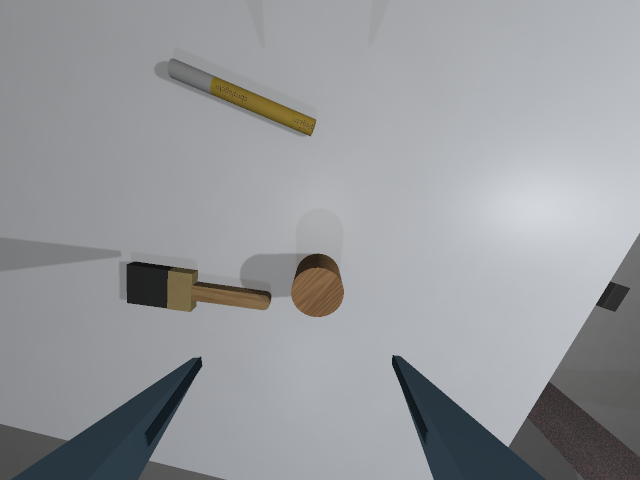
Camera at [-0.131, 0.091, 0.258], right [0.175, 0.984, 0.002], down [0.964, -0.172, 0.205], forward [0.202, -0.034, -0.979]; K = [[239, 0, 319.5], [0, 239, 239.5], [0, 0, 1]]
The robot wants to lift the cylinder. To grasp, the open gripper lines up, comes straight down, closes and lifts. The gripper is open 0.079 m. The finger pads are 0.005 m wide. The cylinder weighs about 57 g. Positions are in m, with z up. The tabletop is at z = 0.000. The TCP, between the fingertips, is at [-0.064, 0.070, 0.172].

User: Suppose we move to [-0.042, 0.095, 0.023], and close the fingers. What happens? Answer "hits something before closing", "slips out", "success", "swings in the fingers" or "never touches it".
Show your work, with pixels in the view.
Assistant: Open fingertips: [300, 275] and [376, 275]
Their height above the table: 0.023 m
Way in: a finger hits the cylinder at [297, 283].
Answer: hits something before closing

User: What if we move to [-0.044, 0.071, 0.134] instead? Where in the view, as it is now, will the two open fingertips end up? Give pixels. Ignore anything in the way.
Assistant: [243, 345] and [378, 343]

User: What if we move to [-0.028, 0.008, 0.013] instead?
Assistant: [225, 297] and [297, 296]

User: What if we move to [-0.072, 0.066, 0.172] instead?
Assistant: [188, 345] and [381, 344]

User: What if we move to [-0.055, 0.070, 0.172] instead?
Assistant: [207, 378] and [394, 376]
